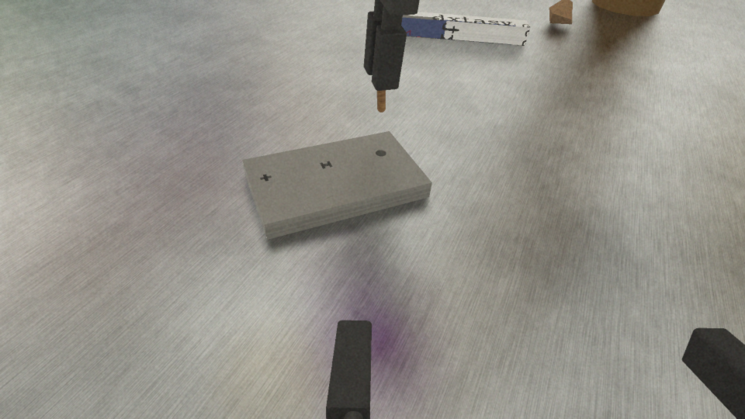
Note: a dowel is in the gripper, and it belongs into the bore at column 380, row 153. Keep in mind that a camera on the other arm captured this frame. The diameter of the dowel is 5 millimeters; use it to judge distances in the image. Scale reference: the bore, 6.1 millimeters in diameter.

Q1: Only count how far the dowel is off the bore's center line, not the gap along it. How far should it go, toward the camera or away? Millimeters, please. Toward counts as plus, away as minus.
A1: +25 mm
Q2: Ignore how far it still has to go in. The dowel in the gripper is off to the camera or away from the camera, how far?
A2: Away from the camera, 25 mm.
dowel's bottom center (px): [381, 111]
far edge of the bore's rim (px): [381, 150]
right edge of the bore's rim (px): [386, 153]
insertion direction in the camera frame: [-0.05, 0.73, 0.68]
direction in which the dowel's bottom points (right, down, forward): [0.03, 0.72, 0.70]
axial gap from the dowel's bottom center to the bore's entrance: 12 mm
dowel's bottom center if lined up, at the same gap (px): [382, 135]
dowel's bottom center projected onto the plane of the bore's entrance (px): [380, 129]
